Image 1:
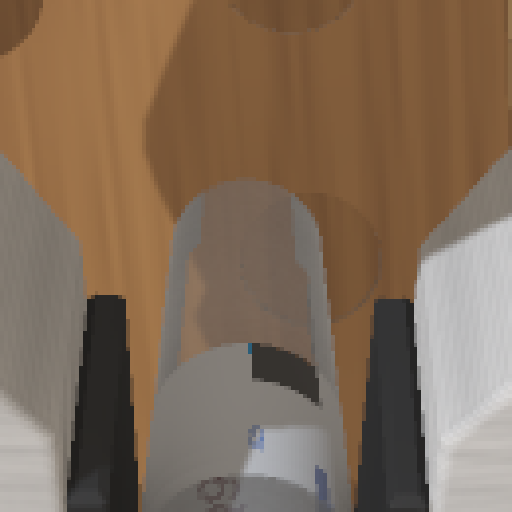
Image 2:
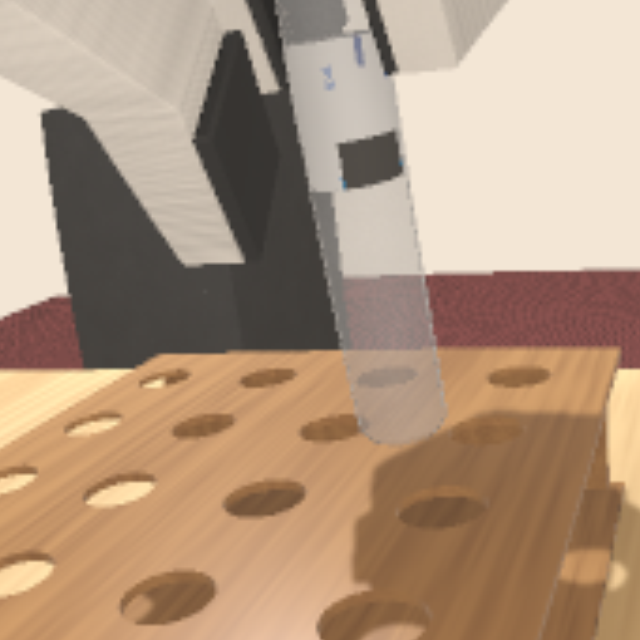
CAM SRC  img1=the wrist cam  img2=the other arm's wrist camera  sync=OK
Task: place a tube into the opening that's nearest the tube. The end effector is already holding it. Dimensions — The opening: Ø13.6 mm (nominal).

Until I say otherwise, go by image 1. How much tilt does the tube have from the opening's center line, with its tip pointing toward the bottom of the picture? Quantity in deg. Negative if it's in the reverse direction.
-9
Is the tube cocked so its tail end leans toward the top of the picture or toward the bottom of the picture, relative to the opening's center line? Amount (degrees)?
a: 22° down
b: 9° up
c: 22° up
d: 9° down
d
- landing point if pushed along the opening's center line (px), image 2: [412, 492]
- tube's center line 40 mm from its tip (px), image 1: [246, 446]
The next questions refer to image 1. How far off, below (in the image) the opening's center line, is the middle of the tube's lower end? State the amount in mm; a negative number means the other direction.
-3.8
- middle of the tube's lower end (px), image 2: [403, 424]
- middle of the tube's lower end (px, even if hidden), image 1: [246, 243]
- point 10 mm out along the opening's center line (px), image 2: [434, 443]
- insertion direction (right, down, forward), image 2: [0.08, 0.93, 0.35]
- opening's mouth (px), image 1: [311, 260]
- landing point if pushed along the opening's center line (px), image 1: [246, 221]
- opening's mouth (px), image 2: [441, 506]
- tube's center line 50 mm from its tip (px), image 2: [341, 82]
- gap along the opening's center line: 11.1 mm
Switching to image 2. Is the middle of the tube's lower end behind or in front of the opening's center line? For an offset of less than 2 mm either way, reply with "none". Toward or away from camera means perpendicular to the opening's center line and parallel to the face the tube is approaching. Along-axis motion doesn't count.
behind
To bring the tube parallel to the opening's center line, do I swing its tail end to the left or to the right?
right
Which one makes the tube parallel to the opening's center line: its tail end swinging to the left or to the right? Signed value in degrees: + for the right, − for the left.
3
